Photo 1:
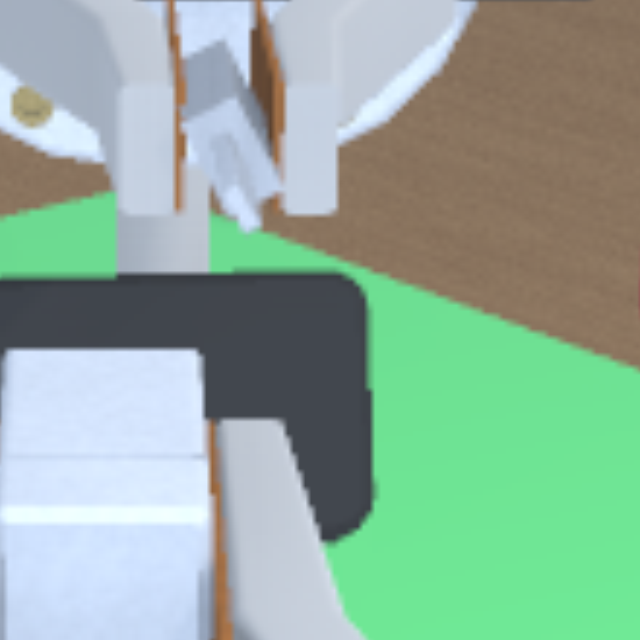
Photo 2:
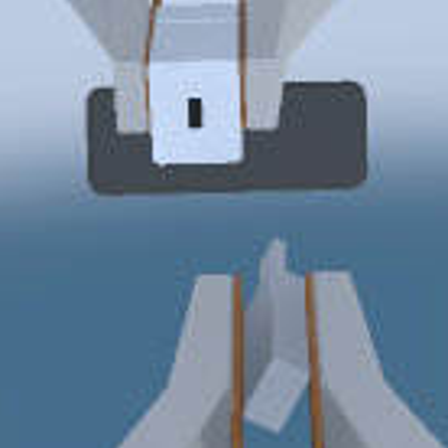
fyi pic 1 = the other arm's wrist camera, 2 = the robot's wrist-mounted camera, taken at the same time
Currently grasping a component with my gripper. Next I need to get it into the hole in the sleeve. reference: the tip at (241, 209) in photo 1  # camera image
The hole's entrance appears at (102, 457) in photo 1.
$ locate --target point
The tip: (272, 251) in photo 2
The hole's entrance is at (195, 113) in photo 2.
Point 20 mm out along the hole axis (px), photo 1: (102, 339)
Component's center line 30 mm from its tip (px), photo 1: (224, 111)
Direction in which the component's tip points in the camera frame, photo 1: [0.01, 0.35, -0.94]
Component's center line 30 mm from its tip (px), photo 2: (275, 361)
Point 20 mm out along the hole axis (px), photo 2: (191, 174)
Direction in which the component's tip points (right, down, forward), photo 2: [-0.01, -0.41, 0.91]
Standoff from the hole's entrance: 30.8 mm
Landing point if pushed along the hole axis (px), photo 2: (269, 149)
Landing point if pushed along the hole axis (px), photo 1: (261, 374)
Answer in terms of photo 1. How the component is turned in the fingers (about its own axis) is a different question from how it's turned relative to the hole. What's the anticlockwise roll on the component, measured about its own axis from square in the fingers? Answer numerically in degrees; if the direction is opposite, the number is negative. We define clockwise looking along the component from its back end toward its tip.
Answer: -28
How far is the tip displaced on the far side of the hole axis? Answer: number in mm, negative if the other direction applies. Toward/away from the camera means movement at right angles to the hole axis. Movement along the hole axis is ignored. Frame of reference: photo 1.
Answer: -4.8
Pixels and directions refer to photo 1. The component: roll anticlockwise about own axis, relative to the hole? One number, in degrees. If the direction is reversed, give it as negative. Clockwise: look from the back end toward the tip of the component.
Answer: -28
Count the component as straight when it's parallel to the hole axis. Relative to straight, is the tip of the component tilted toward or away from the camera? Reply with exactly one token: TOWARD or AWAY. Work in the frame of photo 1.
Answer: TOWARD
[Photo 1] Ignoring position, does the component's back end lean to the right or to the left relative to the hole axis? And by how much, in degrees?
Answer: 0 degrees
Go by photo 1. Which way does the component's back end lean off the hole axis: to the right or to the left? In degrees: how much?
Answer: 0 degrees
